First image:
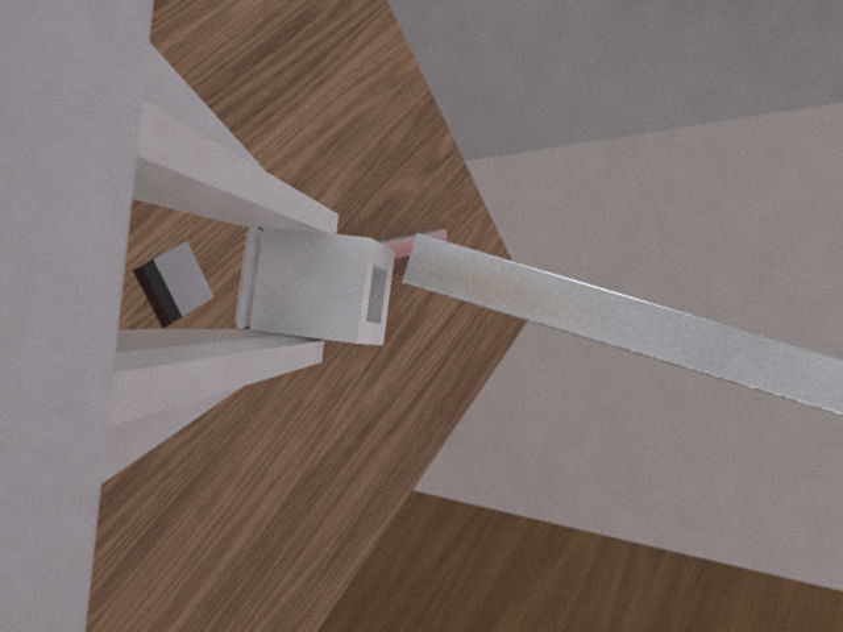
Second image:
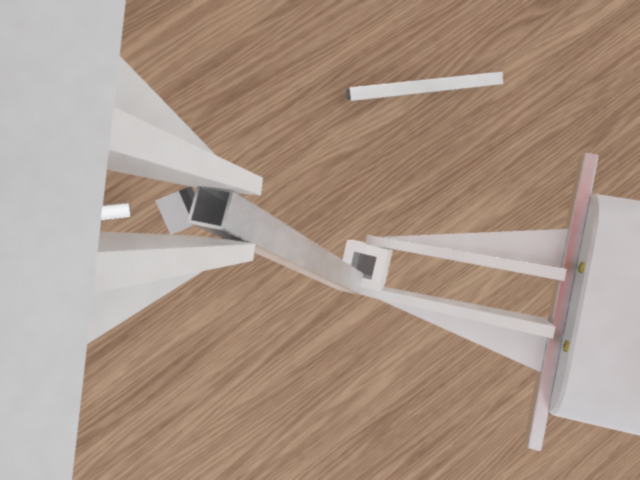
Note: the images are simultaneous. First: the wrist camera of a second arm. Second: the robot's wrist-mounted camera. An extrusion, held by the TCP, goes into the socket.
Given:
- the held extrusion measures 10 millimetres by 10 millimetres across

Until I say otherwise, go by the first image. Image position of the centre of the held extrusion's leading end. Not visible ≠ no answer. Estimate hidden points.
[411, 259]
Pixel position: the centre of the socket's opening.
[377, 294]
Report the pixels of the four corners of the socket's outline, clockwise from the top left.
[373, 263], [387, 270], [380, 323], [366, 321]
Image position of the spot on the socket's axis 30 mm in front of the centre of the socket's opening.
[532, 313]
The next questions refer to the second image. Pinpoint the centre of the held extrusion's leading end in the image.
[350, 281]
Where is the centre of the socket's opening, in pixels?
[362, 265]
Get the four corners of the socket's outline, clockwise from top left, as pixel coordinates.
[354, 251], [376, 256], [371, 280], [348, 274]
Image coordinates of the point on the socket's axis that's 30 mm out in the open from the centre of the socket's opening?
[351, 268]
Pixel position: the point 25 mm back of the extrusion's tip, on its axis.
[335, 273]
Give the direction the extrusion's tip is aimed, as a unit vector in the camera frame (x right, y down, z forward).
[0.30, 0.20, 0.93]
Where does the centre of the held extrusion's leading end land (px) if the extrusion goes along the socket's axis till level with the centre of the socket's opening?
[352, 280]
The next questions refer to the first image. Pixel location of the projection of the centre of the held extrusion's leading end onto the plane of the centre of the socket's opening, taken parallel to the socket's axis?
[386, 256]
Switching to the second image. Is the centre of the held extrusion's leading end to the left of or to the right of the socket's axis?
left
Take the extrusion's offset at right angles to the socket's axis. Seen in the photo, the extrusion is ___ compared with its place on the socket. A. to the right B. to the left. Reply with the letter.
B
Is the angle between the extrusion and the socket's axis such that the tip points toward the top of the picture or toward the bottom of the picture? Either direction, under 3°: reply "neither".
down
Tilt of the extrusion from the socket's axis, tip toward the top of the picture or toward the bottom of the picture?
down
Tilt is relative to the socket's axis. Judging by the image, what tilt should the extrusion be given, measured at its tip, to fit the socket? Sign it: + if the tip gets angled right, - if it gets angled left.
-5°
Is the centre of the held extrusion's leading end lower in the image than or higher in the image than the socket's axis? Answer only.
lower
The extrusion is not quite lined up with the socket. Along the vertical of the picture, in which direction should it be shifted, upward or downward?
Upward
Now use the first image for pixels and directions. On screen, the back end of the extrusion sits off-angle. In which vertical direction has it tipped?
Down
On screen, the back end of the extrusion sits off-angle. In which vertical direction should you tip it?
Up
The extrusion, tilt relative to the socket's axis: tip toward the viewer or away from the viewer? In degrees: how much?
7° toward
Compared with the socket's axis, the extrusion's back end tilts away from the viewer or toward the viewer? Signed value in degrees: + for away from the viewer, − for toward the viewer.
7
